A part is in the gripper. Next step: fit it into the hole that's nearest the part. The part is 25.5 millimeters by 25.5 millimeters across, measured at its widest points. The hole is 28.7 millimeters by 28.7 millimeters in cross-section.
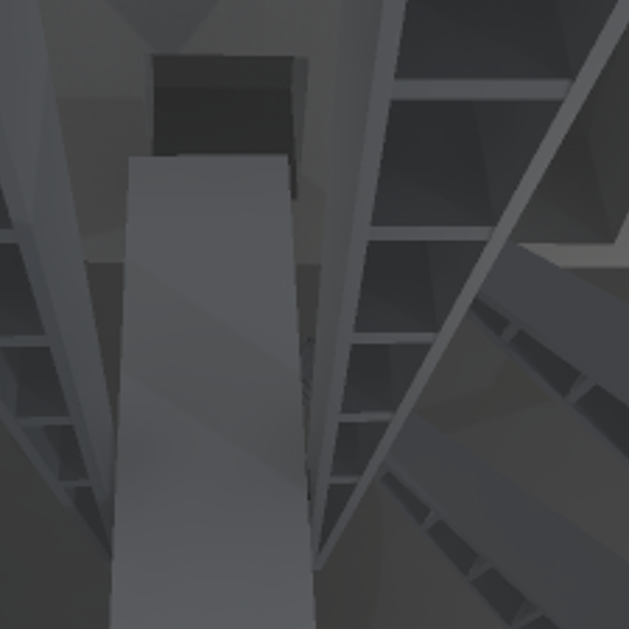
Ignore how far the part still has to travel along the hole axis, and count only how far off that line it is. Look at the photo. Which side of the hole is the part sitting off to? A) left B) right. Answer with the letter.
A
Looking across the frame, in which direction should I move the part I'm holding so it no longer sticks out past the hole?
To the right.
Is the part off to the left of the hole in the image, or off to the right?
It's off to the left.
